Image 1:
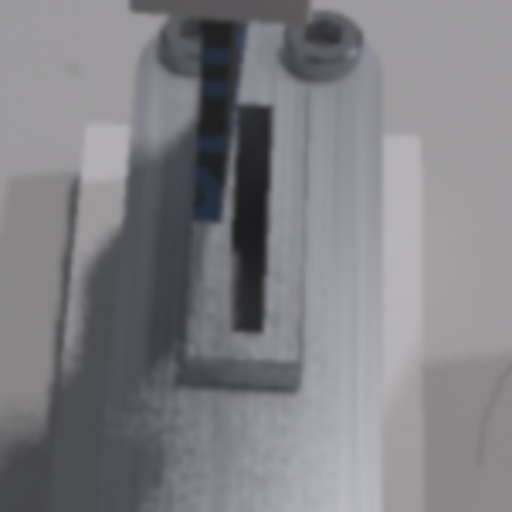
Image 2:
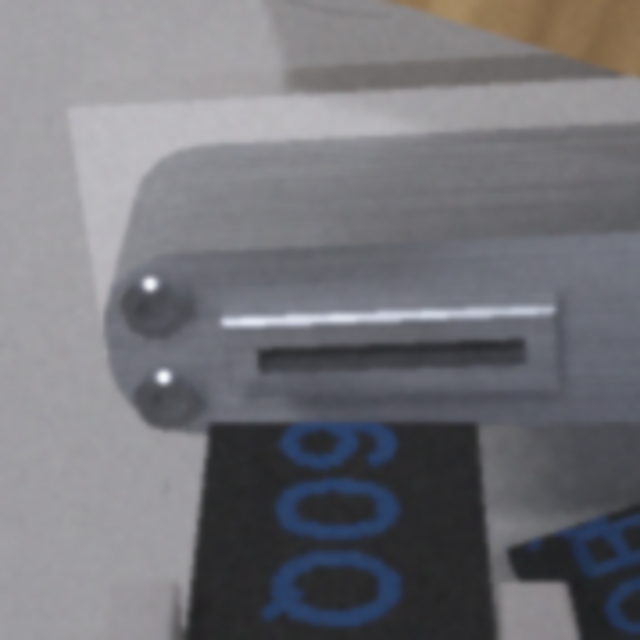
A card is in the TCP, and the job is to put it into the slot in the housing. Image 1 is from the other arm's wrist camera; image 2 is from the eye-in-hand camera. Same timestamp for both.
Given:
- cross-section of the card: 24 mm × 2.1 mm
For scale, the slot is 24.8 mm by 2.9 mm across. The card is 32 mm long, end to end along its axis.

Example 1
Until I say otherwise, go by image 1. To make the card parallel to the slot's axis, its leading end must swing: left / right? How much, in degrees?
0.1° left
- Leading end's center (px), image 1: (223, 109)
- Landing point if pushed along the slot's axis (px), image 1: (219, 173)
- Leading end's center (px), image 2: (343, 430)
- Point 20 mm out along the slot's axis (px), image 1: (264, 19)
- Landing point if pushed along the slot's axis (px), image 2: (345, 381)
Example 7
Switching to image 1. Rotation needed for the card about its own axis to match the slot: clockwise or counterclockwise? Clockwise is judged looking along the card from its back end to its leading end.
Counterclockwise
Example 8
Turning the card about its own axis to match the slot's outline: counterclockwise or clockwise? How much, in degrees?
3.5° counterclockwise
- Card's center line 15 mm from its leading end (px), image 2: (341, 550)
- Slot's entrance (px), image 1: (250, 214)
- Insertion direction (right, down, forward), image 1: [0.04, 0.59, 0.81]
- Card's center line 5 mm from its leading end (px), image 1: (225, 62)
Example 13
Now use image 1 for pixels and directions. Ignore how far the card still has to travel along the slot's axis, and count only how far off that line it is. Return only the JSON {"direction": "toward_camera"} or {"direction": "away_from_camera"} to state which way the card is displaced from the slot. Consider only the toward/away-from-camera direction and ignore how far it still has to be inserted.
{"direction": "away_from_camera"}
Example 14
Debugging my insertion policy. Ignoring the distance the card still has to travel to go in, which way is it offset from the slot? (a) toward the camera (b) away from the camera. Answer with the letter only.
b
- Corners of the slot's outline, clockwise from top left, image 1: (237, 103), (273, 104), (264, 334), (225, 332)
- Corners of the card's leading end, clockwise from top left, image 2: (209, 420), (477, 420), (477, 439), (210, 439)
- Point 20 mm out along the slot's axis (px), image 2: (388, 508)
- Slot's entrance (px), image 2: (390, 356)
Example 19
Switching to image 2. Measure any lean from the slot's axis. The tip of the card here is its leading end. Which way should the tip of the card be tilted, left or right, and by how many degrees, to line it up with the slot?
Right, 1.6 degrees
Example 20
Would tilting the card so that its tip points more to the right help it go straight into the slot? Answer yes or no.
yes
